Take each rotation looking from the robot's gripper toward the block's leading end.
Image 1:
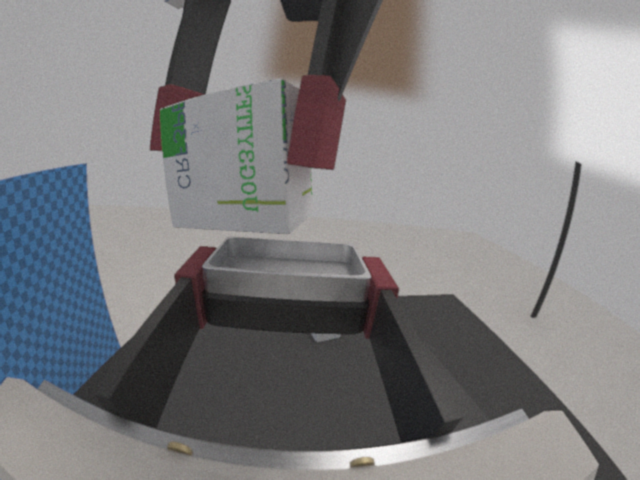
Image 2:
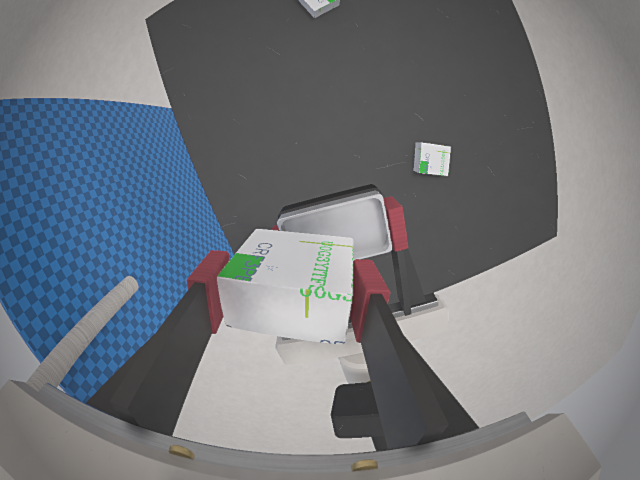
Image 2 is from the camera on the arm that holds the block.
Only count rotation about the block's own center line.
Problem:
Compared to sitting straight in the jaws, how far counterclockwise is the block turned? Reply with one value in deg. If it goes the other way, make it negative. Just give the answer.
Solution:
2
